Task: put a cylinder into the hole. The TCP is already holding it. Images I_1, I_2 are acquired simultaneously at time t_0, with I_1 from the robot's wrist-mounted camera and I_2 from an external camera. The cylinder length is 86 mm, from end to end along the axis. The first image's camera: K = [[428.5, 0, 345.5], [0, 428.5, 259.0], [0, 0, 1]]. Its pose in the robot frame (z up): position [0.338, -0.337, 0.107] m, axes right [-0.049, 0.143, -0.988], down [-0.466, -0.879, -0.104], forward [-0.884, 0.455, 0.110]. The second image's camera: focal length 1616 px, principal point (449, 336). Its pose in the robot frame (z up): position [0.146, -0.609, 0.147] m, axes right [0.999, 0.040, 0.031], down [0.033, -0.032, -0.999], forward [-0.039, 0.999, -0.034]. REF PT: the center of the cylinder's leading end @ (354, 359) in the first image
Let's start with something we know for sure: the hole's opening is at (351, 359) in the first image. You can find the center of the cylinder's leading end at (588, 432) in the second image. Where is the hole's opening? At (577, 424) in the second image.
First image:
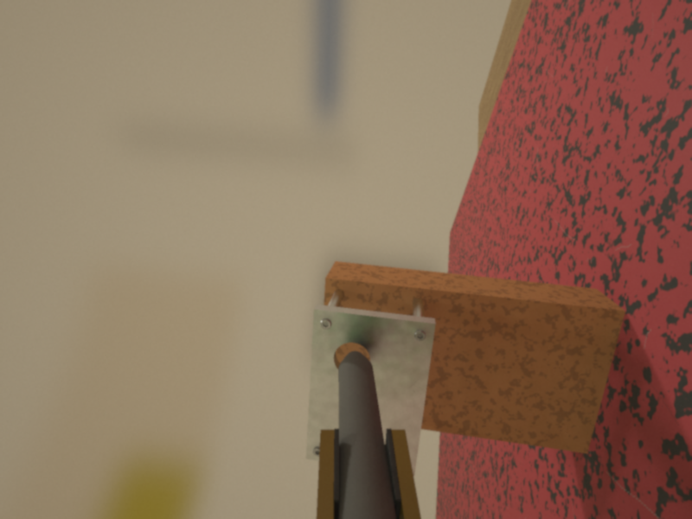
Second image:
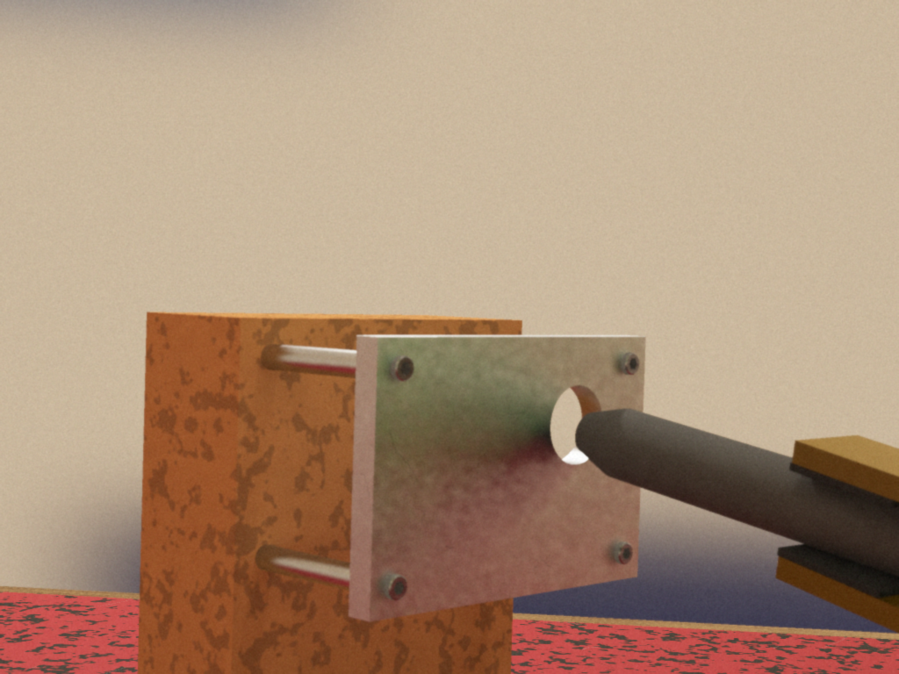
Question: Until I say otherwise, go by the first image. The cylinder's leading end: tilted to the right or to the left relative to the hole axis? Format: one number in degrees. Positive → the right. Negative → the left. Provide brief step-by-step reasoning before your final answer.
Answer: Leading end at (354, 359)
50 mm back along its center line: (361, 443)
If it were straight, that would be at (336, 439)
The difference has a component of 25.5 px to the right
At about 3.33 px/mm, that's 25.5 / 3.33 = 7.7 mm
Its rear end leans asin(7.7 / 50) = 9° that way, so its leading end points to the left
Answer: -9
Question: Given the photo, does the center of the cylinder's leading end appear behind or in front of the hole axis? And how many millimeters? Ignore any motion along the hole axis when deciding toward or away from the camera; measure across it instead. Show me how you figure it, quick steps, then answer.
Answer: The first image: leading end at (354, 359), hole at (351, 359)
The second image: leading end at (588, 432), hole at (577, 424)
Let g be the gap along the axis, d the offset away from the first image's camera, and s the offset to the right in the first image
s ≈ 1.2 mm
In the first image it looks -0.2 mm out along the axis: 0.49 g + 0.87 d - 0.01 s = -0.2
In the second image it looks 2.5 mm out along the axis: 0.76 g - 0.65 d - 0.02 s = 2.5
Solving: g = 2.1 mm, d = -1.4 mm
Answer: In front, 1.4 mm
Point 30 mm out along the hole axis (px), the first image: (341, 400)
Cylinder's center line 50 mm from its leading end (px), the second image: (803, 501)
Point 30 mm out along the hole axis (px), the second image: (701, 438)
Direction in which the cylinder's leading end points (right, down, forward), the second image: [-0.69, -0.20, 0.70]
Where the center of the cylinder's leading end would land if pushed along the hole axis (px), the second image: (580, 431)
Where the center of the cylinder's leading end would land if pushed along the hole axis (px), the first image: (355, 357)
